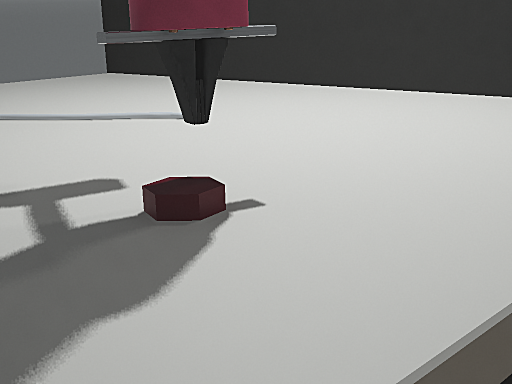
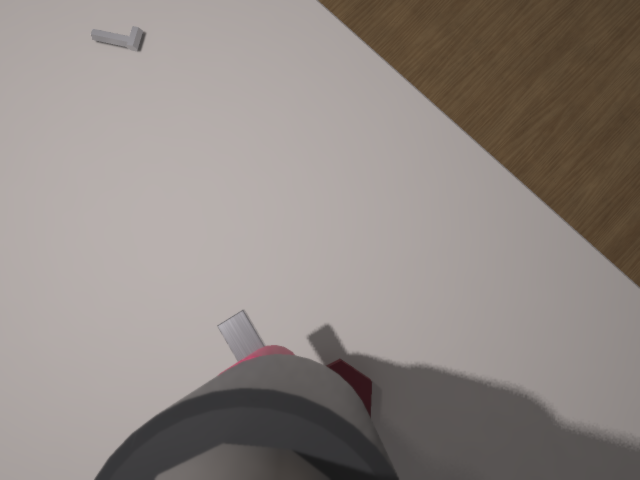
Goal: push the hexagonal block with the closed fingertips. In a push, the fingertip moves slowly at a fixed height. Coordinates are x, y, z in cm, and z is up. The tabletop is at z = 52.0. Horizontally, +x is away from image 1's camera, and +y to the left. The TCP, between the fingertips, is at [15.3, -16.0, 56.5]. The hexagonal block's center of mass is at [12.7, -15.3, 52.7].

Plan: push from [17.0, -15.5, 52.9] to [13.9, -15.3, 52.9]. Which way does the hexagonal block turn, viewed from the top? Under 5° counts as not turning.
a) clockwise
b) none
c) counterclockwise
b

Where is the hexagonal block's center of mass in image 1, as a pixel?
[184, 197]
